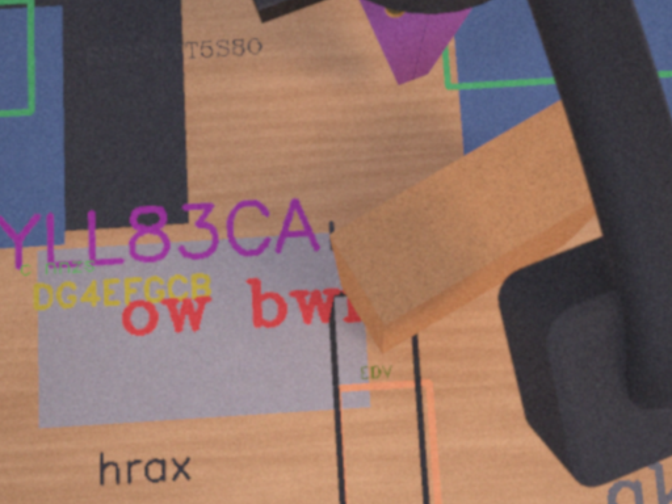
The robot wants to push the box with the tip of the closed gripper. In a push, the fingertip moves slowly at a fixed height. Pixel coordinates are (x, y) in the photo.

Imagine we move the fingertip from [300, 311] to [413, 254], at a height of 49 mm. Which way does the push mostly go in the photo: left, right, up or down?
right

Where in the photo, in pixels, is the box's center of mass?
[465, 240]

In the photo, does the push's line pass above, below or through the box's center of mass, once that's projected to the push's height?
Through it

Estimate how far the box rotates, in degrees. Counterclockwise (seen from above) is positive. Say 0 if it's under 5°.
0
